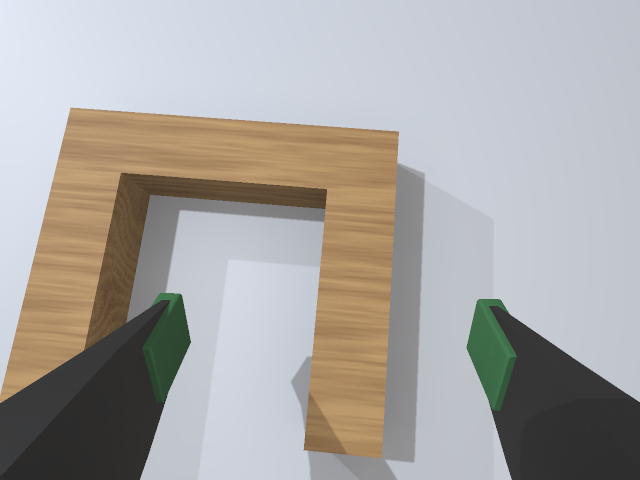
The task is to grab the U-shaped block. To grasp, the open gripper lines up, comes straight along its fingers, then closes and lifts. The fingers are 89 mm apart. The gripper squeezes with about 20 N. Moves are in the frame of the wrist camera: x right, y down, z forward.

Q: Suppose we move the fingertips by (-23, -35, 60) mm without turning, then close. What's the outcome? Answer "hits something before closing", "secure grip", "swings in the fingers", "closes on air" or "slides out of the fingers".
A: hits something before closing

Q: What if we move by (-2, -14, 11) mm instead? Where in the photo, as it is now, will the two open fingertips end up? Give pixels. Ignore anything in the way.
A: (191, 273) and (451, 277)

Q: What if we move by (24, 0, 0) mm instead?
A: (264, 318) and (549, 324)

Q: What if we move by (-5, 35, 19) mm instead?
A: (191, 404) and (437, 410)
